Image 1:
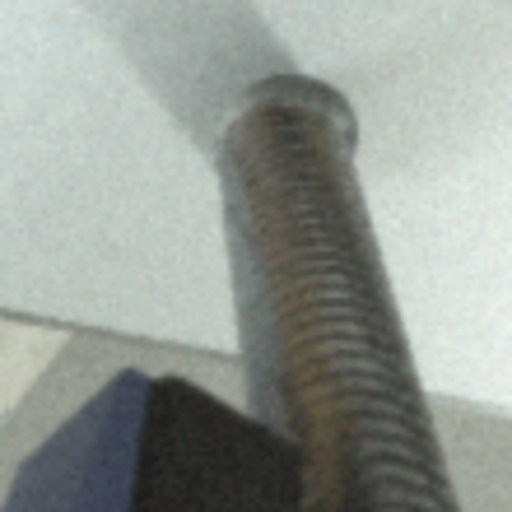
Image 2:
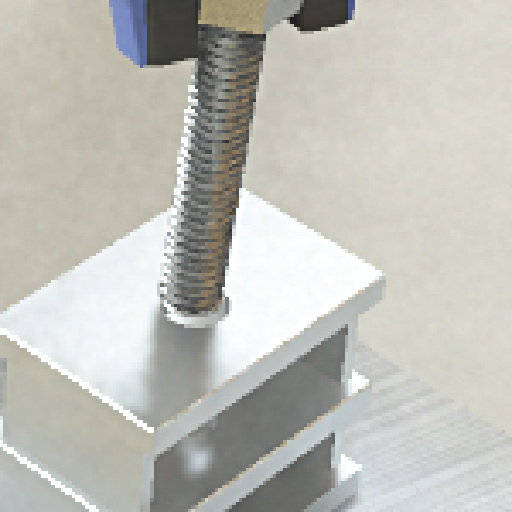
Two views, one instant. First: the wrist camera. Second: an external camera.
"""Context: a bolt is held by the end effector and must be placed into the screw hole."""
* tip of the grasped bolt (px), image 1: [282, 156]
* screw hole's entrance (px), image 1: [288, 139]
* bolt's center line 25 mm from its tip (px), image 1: [312, 294]
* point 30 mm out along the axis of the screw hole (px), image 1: [327, 328]
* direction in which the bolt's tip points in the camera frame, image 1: [-0.14, -0.24, 0.96]
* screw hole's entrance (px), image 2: [195, 304]
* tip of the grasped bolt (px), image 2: [189, 298]
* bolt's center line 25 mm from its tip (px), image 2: [207, 190]
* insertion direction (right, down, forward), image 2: [-0.07, 0.87, 0.50]
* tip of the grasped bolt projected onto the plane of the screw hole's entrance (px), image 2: [189, 300]
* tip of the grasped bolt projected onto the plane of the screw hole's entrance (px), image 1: [282, 153]
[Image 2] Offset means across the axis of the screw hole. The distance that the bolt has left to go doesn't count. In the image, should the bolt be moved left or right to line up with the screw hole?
Right
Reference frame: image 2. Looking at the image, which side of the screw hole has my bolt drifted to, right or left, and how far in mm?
Left, 1.1 mm
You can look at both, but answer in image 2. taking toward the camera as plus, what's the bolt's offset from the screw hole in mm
-1.0 mm
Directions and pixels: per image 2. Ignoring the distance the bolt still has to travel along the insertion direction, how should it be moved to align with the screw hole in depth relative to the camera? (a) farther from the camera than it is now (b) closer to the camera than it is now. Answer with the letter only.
b
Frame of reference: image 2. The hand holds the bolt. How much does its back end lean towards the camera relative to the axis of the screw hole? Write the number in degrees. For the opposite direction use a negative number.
+1
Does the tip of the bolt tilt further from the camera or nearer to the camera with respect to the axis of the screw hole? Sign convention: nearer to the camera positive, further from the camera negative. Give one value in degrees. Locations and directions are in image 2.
-1
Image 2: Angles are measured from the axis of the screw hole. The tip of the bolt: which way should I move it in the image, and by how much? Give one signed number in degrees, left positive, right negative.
-3°
